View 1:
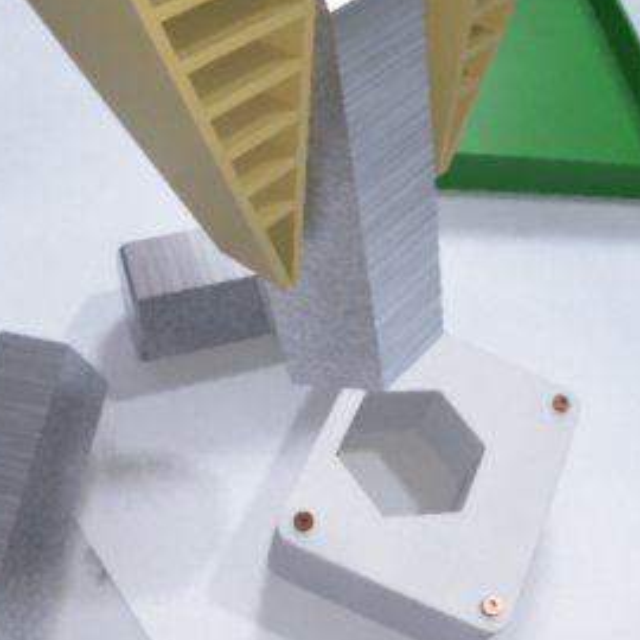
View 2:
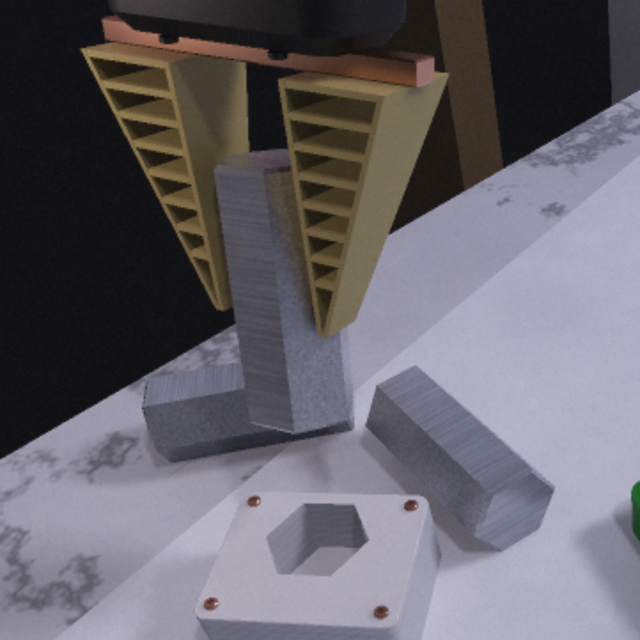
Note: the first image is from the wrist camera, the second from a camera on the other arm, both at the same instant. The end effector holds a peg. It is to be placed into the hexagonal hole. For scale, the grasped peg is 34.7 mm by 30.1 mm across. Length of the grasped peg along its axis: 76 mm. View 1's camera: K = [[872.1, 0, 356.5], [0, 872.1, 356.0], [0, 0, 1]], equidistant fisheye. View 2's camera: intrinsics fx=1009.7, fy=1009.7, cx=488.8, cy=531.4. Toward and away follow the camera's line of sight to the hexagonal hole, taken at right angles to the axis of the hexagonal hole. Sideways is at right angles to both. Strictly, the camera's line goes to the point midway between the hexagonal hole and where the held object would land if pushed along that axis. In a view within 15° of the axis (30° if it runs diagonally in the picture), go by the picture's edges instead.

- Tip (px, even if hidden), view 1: [354, 331]
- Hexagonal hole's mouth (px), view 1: [412, 450]
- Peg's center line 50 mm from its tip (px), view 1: [318, 112]
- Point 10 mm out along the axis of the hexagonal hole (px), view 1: [423, 432]
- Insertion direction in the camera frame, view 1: [-0.17, 0.50, 0.85]
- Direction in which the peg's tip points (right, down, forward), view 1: [0.11, 0.65, 0.75]
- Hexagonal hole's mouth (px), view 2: [316, 538]
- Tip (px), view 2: [303, 413]
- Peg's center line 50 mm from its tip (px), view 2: [285, 253]
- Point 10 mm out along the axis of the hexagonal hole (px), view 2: [308, 517]
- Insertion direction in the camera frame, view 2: [0.13, 0.66, 0.74]
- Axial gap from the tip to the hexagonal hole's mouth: 35.9 mm
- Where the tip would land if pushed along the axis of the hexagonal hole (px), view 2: [331, 492]
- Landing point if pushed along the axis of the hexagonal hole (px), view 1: [327, 414]

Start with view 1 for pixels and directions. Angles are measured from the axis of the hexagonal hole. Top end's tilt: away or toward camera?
away

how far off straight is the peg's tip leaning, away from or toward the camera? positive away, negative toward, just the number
-4°

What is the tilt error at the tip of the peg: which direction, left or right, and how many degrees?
Right, 19°

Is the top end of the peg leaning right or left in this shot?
Left.

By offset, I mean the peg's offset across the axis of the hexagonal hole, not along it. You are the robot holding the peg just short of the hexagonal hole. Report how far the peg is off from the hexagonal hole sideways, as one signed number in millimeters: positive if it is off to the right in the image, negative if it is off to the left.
-21.0 mm

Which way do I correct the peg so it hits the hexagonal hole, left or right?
right

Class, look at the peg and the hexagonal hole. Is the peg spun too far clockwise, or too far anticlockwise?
clockwise

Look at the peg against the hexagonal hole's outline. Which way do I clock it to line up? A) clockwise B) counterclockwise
B
